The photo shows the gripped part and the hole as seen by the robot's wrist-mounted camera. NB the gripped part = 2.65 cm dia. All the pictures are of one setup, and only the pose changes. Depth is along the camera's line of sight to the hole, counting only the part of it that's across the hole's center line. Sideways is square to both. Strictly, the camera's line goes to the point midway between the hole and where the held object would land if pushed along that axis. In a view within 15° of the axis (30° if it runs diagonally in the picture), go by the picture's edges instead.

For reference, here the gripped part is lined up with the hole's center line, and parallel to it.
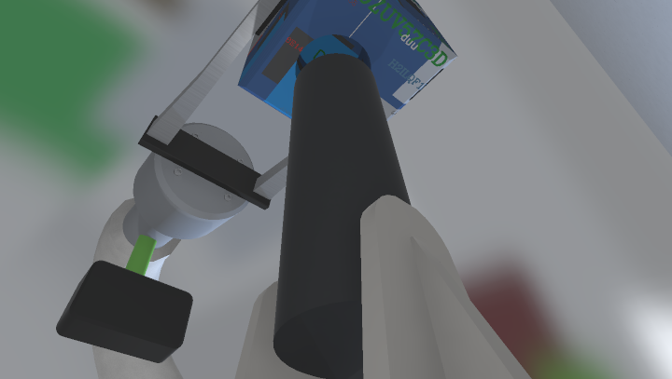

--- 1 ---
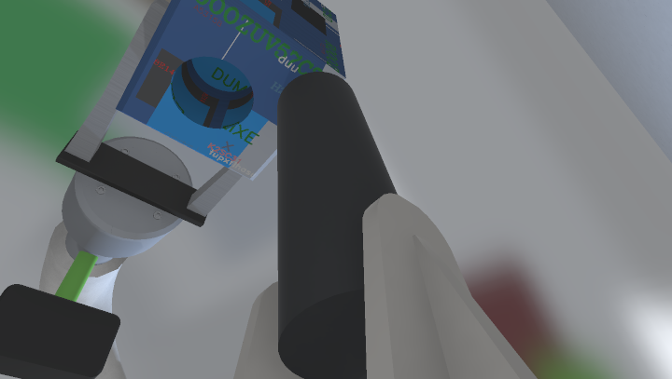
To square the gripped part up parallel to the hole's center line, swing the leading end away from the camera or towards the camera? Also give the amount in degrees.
Towards, 6.1 degrees
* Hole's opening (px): (212, 95)

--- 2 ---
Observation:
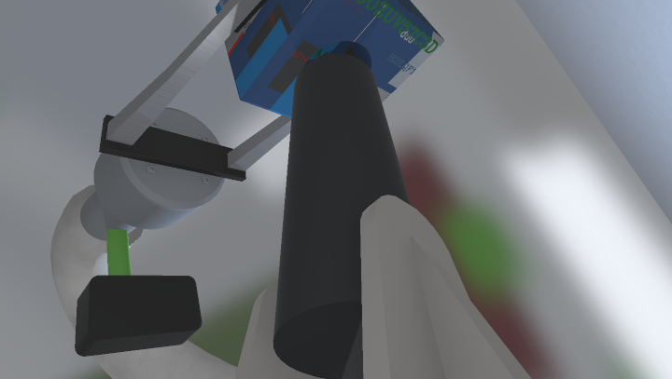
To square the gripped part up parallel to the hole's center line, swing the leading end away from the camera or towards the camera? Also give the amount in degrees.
Towards, 19.8 degrees
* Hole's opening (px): (336, 73)

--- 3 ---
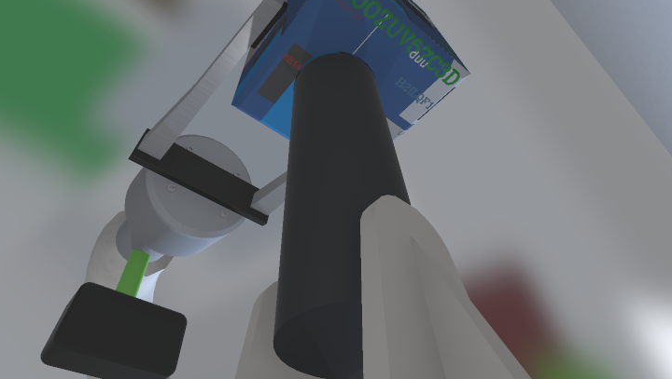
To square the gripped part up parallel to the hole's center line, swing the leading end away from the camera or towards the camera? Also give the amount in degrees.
0.0 degrees
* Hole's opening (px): (334, 90)

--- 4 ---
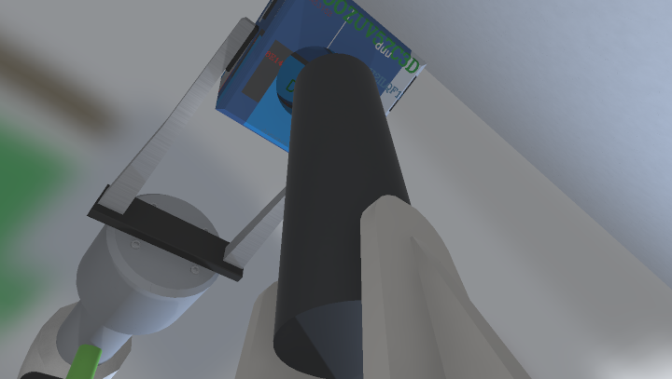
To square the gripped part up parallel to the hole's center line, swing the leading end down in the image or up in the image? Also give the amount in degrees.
Down, 15.9 degrees
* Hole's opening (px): (313, 85)

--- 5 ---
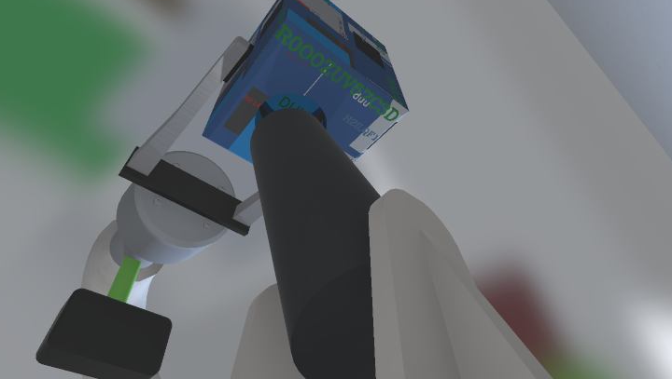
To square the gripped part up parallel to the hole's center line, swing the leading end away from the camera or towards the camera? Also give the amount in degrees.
Towards, 17.0 degrees
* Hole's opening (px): (290, 125)

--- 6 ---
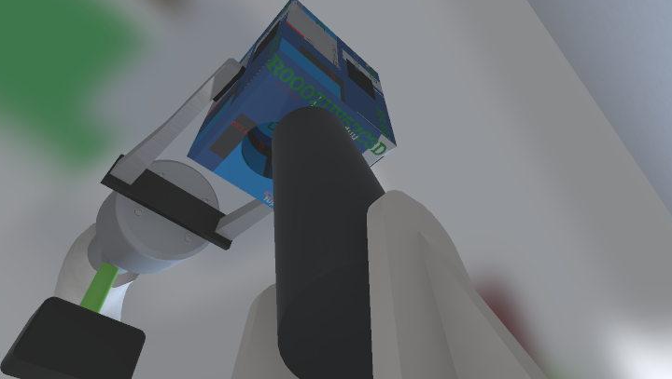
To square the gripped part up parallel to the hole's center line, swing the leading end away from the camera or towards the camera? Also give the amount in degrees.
Towards, 15.6 degrees
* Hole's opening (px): (277, 152)

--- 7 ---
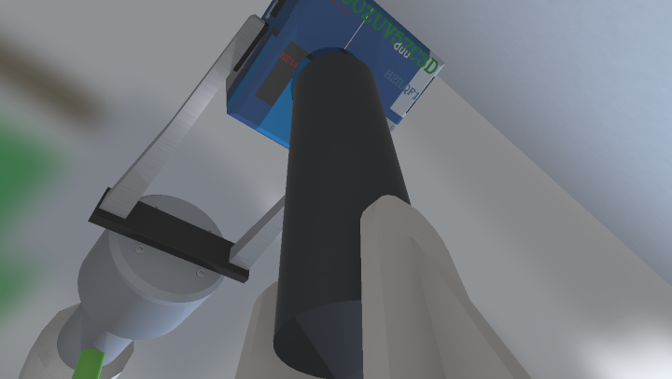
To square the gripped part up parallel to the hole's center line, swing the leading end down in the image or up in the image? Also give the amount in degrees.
Down, 14.1 degrees
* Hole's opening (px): (330, 87)
